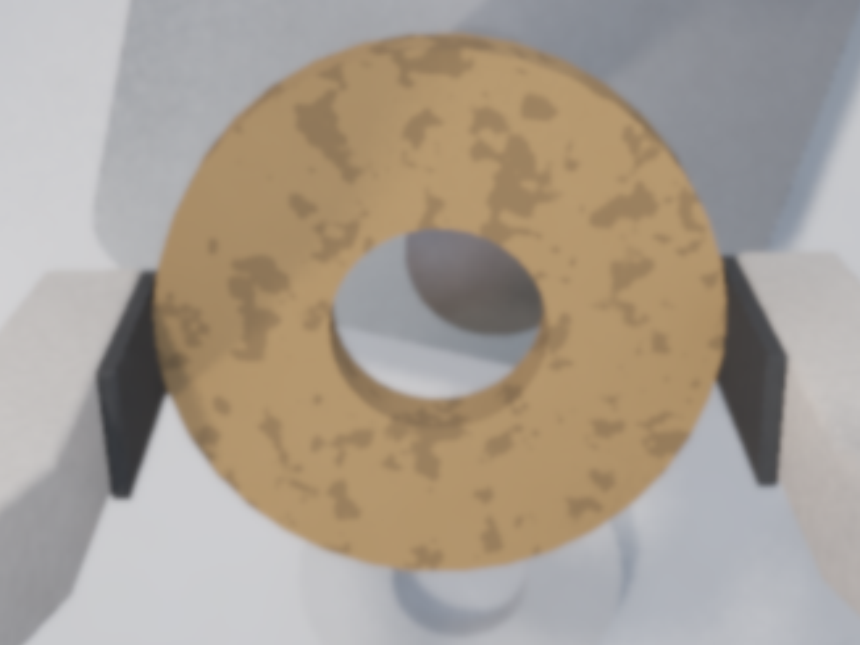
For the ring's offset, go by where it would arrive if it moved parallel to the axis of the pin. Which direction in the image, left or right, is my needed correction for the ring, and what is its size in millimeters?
Right, 5 mm
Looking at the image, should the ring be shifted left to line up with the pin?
No
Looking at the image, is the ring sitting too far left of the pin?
Yes
